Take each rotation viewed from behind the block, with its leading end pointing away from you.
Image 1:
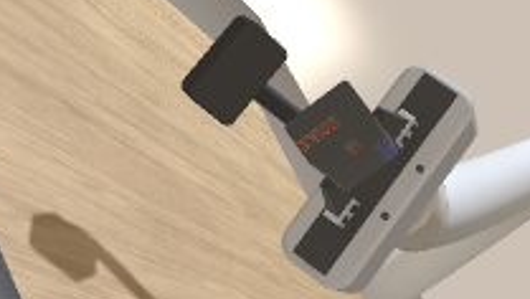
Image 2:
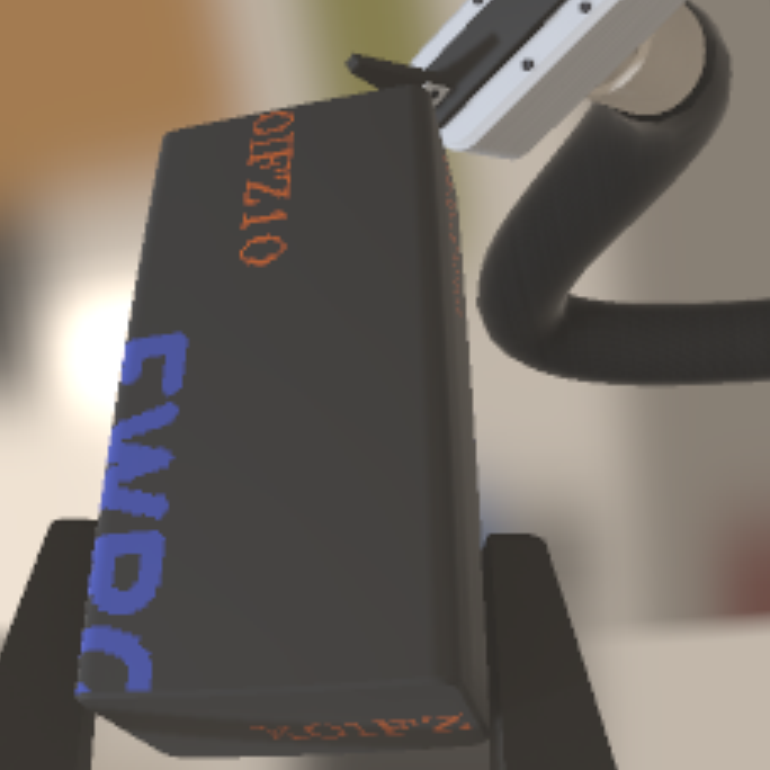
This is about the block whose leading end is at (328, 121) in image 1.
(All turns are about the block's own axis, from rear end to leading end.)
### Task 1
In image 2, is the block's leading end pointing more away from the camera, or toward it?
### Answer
Away

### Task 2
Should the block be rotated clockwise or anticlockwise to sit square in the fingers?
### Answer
Clockwise

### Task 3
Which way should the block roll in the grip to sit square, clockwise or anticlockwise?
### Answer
Clockwise
